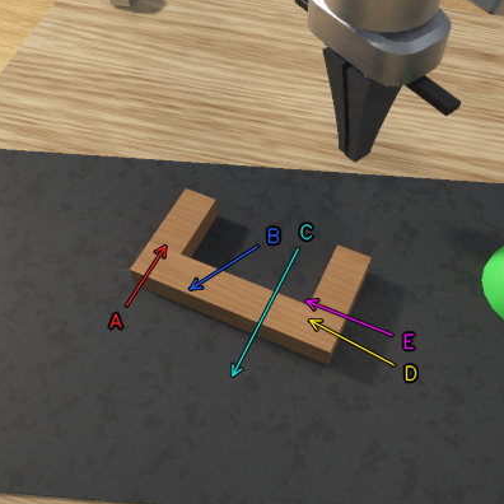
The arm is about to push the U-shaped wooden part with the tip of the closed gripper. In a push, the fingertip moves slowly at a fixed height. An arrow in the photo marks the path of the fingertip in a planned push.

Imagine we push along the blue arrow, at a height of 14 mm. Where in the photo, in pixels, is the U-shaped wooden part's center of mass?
[245, 282]

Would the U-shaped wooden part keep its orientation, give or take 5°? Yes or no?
No
